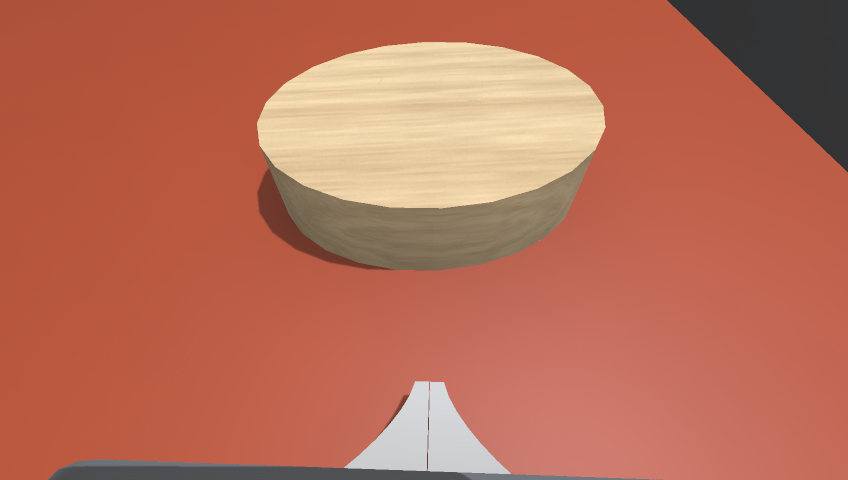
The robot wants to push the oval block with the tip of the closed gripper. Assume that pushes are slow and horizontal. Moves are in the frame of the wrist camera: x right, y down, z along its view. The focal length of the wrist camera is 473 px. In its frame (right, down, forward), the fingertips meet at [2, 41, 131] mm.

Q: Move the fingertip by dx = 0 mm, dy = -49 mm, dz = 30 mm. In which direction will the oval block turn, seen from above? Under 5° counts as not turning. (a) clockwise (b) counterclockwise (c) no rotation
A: c

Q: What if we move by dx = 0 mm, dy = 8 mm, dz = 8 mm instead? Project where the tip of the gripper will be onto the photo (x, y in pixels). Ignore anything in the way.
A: [429, 405]

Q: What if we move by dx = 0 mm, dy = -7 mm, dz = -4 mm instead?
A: [429, 367]
